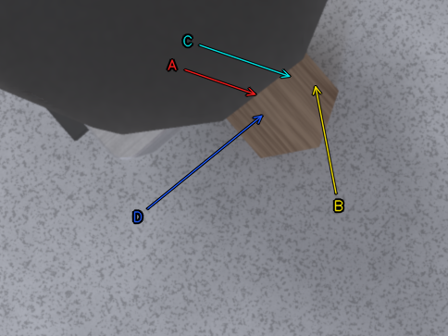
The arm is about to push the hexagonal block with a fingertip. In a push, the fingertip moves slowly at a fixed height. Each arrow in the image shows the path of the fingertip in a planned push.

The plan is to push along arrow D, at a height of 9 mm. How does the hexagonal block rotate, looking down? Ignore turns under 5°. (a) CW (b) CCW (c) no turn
c
